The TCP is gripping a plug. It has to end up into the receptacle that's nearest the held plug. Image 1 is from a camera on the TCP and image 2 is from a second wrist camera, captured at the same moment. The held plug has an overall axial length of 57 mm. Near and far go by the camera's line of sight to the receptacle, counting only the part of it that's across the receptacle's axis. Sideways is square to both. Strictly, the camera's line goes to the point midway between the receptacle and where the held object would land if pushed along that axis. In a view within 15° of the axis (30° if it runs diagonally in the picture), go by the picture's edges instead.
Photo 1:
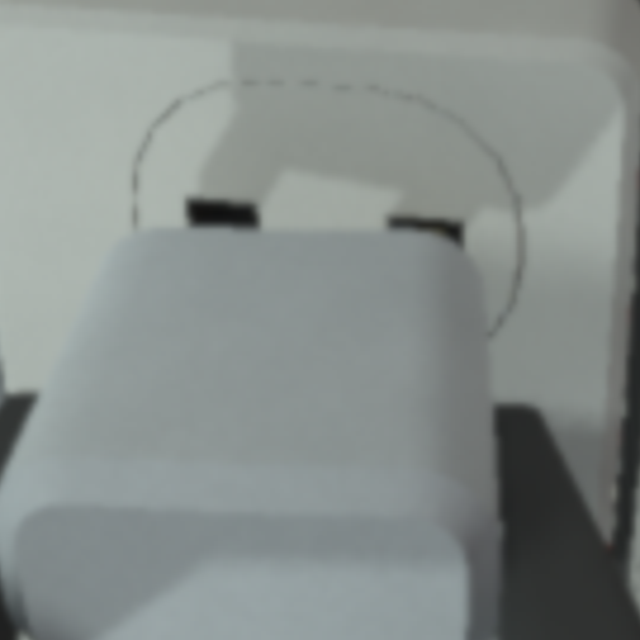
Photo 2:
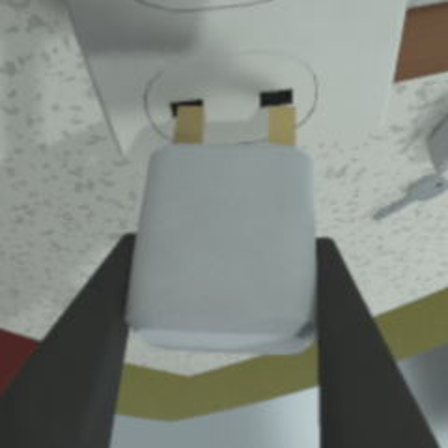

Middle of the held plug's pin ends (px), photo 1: [306, 244]
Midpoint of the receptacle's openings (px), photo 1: [322, 234]
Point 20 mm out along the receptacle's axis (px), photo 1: [272, 331]
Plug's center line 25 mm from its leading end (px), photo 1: [282, 369]
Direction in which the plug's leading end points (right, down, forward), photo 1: [0.00, -0.27, 0.96]
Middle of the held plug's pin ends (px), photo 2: [237, 110]
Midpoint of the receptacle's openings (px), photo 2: [231, 103]
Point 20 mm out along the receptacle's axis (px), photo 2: [239, 171]
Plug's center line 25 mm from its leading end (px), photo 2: [230, 200]
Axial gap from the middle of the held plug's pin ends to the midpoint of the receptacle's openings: 2.4 mm
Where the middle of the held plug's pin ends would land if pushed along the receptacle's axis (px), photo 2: [236, 102]
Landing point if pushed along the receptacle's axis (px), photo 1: [312, 234]
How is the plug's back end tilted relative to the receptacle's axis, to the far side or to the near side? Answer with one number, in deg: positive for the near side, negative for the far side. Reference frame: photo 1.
6
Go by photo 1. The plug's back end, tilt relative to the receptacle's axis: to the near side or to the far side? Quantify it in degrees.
6 deg to the near side
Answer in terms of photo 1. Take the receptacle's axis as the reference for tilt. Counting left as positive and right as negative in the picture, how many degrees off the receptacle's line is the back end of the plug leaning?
-7°
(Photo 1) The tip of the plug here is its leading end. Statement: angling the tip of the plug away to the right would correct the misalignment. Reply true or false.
true
